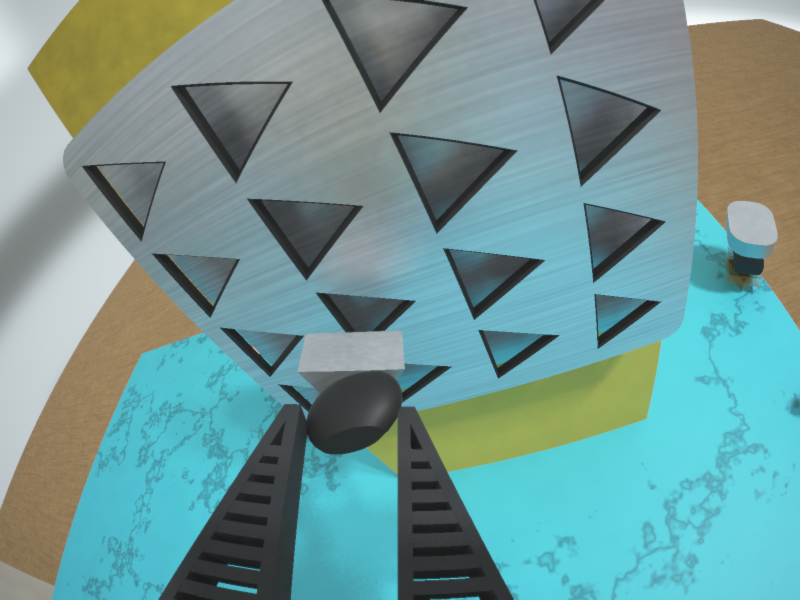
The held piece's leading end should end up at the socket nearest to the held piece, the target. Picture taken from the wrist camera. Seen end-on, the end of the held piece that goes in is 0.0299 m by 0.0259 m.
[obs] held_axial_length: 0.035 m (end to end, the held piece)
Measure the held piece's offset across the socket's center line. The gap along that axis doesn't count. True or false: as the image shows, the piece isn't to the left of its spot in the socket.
False
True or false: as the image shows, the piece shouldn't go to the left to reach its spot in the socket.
True
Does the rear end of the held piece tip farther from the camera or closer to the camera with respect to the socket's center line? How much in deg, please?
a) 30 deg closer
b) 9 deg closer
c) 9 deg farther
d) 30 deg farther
b
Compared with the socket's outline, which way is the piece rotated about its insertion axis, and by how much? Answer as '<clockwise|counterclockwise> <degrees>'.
counterclockwise 8
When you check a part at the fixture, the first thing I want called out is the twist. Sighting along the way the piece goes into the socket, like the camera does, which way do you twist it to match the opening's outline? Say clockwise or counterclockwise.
clockwise
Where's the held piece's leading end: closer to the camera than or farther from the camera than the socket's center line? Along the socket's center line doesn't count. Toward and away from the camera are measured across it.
closer
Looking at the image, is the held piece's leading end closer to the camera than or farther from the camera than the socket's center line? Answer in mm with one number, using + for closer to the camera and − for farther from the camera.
1
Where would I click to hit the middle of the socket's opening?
[364, 317]
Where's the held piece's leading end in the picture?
[355, 352]
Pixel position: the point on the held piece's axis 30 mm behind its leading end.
[351, 425]
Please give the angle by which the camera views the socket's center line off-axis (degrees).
46 deg
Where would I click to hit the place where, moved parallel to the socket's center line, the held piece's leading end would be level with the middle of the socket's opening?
[359, 315]
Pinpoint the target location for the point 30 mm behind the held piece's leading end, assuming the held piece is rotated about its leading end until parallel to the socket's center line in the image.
[349, 434]
